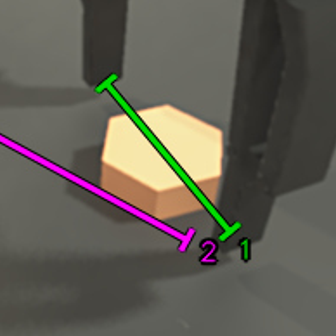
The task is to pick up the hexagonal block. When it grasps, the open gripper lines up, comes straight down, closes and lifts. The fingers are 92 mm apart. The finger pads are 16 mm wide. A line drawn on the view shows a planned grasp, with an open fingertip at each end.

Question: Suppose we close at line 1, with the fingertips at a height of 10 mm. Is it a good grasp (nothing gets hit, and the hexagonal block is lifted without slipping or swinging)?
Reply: Yes.
